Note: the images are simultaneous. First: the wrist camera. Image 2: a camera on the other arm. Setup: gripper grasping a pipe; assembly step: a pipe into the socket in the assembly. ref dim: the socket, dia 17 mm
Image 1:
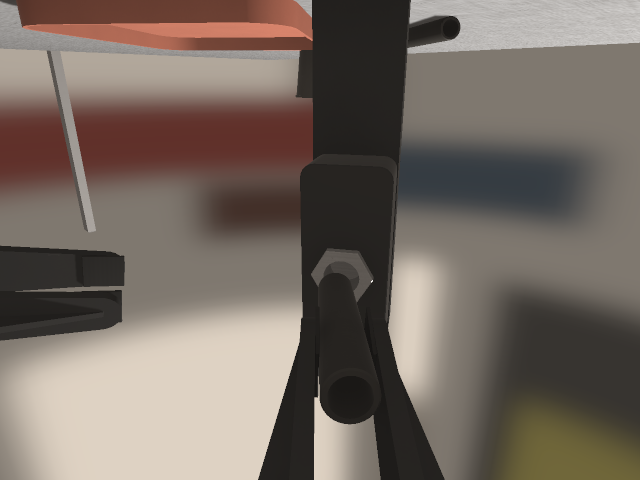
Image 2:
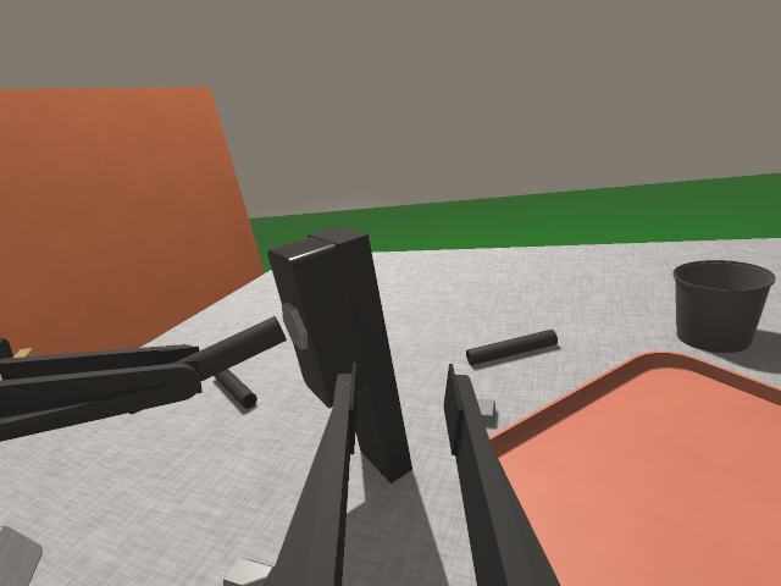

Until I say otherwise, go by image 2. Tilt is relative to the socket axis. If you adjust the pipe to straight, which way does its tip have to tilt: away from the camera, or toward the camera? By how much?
Away from the camera, 16 degrees

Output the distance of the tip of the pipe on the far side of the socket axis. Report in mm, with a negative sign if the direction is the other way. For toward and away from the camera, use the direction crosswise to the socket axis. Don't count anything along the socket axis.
-2.6

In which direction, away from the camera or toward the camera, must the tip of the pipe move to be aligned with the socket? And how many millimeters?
Away, 2.6 mm

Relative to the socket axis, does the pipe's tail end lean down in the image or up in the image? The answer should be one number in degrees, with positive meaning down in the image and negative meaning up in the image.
4

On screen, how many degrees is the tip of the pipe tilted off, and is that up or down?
4°, up

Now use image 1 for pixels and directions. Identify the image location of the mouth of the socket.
(341, 277)

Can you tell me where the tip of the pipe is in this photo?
(335, 289)

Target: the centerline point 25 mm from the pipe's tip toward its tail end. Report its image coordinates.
(337, 308)

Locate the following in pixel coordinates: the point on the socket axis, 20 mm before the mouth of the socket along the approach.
(332, 298)

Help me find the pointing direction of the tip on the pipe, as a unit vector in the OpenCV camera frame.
[-0.02, -0.19, 0.98]

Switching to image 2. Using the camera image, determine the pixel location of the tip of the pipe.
(280, 328)

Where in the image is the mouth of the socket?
(291, 327)

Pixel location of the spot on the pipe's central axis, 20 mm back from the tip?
(247, 343)

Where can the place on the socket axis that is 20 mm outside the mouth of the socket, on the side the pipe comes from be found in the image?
(258, 340)

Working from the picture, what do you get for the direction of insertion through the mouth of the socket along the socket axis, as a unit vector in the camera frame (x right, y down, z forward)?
[0.82, -0.34, 0.45]

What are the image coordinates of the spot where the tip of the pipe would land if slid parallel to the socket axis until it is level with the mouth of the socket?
(291, 324)

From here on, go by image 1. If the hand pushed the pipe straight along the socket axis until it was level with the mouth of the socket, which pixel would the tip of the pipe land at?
(337, 283)

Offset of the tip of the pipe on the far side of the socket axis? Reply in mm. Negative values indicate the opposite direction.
3.2

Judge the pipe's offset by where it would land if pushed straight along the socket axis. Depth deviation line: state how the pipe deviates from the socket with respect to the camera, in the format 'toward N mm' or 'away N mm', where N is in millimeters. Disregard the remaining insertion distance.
away 3.2 mm

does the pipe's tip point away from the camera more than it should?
yes
